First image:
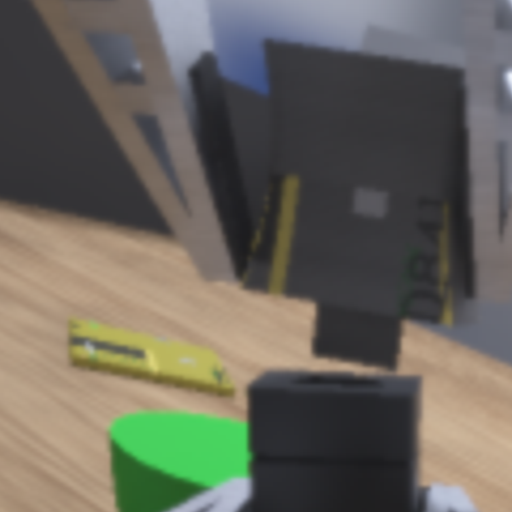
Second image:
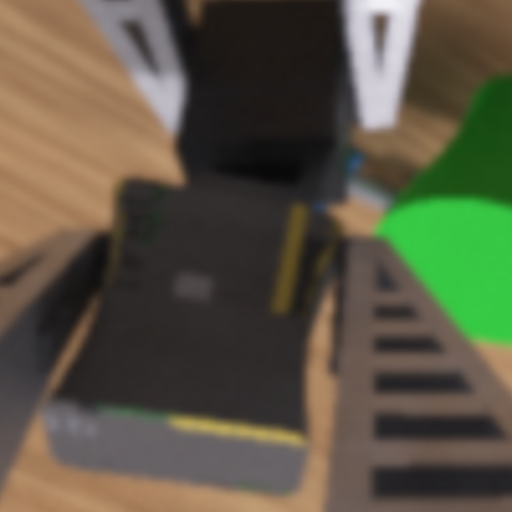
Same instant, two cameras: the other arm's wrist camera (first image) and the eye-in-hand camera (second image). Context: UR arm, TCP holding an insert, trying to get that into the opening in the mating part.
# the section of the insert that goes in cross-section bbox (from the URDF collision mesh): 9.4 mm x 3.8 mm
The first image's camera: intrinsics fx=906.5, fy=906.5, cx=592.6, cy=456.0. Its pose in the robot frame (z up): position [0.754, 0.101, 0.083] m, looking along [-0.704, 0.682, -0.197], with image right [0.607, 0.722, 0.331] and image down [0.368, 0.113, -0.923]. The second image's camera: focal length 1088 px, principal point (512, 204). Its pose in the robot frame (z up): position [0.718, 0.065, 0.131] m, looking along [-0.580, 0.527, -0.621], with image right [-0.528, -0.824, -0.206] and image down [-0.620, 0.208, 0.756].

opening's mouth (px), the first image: (339, 381)
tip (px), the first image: (359, 362)
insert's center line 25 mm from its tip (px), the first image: (389, 117)
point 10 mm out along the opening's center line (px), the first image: (339, 285)
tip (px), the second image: (240, 189)
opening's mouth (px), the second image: (263, 175)
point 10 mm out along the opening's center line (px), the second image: (254, 250)
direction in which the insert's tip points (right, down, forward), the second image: [0.04, -0.80, 0.60]
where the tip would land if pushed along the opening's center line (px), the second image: (242, 174)
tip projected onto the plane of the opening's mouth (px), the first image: (359, 382)

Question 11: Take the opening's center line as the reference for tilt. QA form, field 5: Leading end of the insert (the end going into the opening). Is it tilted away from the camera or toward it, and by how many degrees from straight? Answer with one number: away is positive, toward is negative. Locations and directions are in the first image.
-3°

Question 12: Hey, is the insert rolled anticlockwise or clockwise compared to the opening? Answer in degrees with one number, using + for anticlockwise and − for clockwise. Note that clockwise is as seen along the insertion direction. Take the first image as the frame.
-14

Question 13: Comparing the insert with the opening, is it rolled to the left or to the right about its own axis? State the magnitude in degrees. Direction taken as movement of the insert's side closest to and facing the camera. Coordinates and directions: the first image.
left, 14°

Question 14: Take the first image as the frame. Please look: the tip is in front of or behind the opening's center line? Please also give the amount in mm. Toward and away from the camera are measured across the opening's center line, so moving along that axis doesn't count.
in front, 0.6 mm

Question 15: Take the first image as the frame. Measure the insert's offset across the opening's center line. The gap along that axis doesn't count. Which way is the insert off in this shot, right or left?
It's off to the right.

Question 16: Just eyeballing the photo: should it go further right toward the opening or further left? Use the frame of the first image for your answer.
It should go further left.
